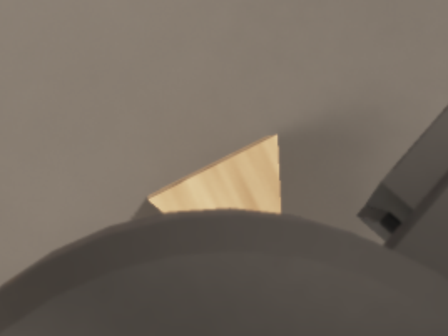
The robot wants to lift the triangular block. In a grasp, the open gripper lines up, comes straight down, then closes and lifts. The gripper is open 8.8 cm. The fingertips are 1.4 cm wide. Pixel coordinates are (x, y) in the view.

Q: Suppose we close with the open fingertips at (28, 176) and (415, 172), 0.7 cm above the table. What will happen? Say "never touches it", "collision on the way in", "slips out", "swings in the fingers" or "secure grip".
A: secure grip
